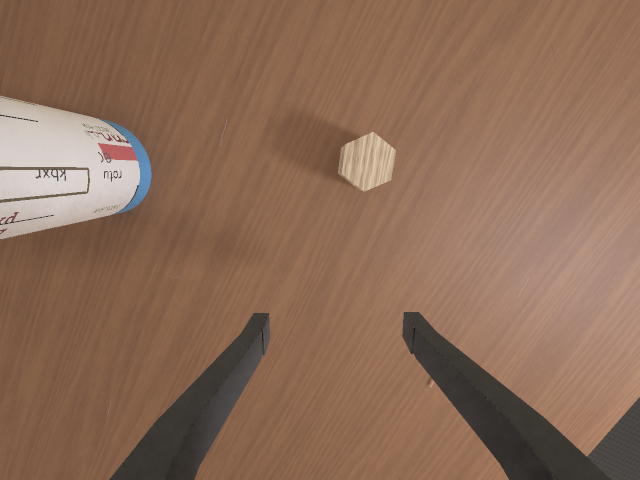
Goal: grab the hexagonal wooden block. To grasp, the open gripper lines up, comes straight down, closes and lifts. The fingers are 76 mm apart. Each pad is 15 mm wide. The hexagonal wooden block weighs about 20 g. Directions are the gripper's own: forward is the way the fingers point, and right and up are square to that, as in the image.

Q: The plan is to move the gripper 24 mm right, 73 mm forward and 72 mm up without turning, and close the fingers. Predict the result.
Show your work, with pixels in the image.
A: Open fingertips: [312, 189] and [413, 188]
Their height above the table: 3 mm
Way in: clear.
The fingers overlap it by 35 mm from their tips.
They meet a corner or a slope.
That's too steep for friction to hold.
Answer: It slips out as the fingers close.

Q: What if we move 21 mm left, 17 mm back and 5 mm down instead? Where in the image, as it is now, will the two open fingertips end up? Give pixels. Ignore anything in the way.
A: [223, 349] and [370, 348]

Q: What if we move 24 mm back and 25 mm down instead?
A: [264, 393] and [413, 392]
